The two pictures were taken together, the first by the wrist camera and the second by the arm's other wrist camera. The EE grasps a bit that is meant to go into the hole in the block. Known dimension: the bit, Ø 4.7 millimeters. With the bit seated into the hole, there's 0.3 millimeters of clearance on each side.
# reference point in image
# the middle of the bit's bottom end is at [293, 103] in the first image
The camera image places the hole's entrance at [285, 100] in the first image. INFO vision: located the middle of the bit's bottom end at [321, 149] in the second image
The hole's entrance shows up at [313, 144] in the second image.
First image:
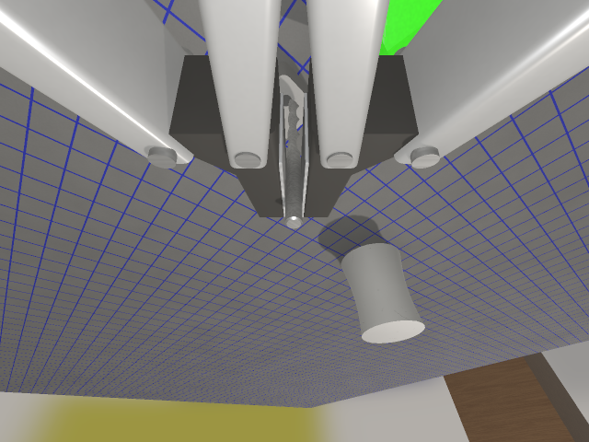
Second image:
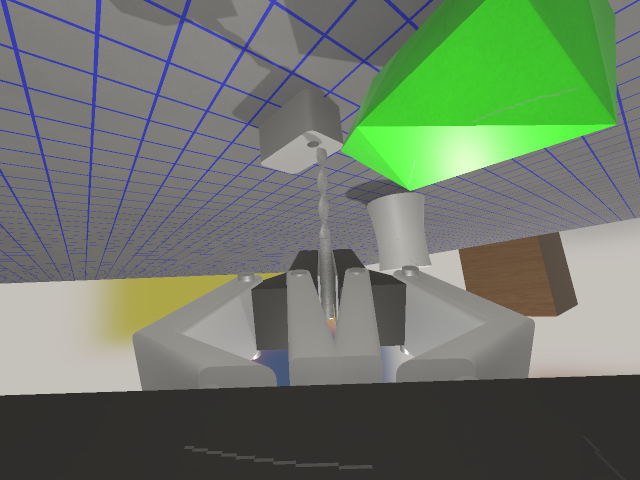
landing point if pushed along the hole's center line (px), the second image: [320, 143]
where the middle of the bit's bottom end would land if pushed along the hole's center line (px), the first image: [293, 100]
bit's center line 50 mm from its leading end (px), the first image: [293, 174]

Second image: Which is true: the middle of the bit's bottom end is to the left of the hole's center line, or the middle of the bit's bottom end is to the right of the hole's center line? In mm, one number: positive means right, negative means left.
+3.4

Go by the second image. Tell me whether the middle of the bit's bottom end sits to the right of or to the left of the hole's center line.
right

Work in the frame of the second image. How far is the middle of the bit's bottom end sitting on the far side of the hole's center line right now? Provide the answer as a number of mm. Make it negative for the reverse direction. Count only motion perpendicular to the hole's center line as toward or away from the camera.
+0.3
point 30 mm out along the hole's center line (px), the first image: [289, 134]
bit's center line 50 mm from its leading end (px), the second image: [326, 265]
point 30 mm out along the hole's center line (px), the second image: [319, 211]

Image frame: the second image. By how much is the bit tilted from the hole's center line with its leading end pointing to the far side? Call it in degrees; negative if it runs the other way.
-1

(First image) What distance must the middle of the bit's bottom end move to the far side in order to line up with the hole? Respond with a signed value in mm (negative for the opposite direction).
-0.6
